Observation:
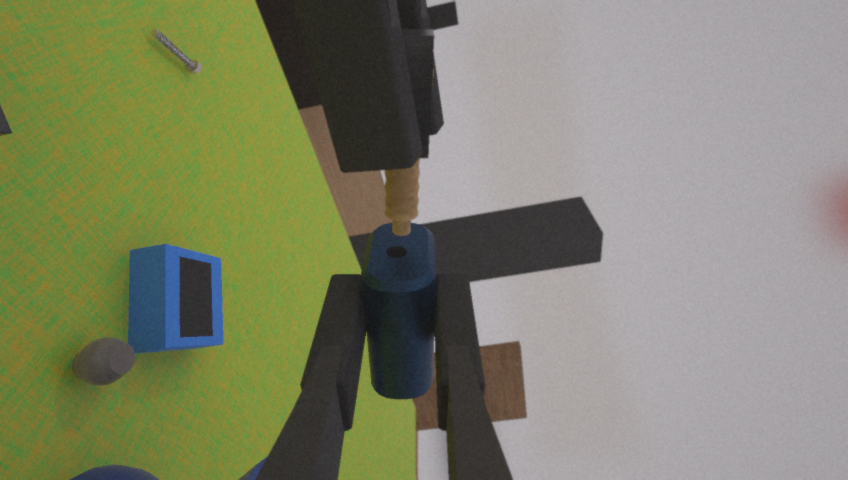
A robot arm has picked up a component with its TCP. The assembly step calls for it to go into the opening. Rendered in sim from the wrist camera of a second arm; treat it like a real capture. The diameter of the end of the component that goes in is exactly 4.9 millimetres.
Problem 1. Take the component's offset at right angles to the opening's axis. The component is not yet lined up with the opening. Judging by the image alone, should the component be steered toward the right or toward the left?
Toward the left
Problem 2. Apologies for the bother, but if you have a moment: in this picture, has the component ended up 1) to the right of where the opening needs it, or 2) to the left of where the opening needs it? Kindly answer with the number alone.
1
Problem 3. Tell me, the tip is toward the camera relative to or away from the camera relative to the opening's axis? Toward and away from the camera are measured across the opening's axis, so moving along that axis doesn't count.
Away
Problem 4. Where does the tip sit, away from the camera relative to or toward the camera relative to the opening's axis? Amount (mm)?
4.0 mm away
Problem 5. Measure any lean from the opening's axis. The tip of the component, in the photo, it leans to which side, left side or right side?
left
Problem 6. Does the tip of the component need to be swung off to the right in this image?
Yes.
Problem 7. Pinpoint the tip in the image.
(401, 231)
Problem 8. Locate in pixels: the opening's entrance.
(396, 251)
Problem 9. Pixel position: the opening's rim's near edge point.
(396, 257)
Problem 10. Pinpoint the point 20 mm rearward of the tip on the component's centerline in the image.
(402, 161)
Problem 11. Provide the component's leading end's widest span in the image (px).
18
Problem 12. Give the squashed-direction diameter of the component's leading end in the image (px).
9
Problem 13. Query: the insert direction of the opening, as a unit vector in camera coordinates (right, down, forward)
[0.00, 0.85, 0.53]
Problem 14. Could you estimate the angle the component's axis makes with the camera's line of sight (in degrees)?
59
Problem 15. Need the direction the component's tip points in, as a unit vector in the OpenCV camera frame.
[-0.04, 0.85, 0.53]
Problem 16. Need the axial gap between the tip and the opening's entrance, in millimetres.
3.8
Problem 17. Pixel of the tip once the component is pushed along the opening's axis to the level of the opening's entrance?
(401, 243)
